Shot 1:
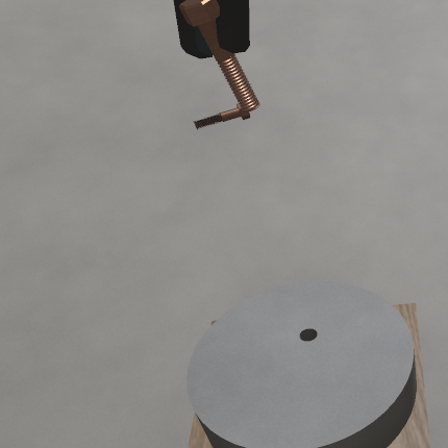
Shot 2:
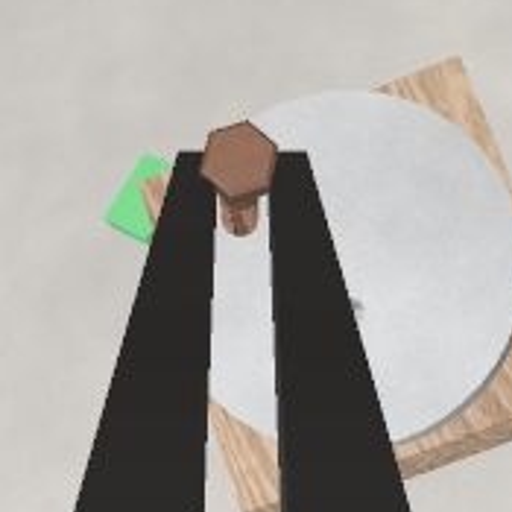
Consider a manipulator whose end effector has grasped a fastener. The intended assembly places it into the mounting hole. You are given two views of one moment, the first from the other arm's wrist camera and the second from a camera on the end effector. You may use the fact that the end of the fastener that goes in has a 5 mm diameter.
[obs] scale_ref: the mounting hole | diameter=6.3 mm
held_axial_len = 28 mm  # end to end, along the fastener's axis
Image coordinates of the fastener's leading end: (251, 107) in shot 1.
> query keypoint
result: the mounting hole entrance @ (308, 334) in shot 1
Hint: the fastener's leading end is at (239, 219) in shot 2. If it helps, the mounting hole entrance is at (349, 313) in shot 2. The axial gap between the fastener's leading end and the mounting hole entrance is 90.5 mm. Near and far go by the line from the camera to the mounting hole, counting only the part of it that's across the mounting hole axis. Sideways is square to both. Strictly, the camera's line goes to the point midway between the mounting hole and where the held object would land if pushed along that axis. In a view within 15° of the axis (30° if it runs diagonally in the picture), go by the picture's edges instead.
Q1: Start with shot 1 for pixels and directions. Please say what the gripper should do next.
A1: Swing the fastener's rear end 13° to the right and 6° toward the viewer, pivoting on its tip. Then slide it straight in.
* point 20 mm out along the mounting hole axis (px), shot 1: (298, 295)
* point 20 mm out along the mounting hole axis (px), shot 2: (332, 298)
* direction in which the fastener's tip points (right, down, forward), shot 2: [0.00, 0.31, 0.95]
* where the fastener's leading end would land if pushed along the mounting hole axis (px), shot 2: (348, 313)
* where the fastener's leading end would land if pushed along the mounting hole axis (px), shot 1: (309, 335)
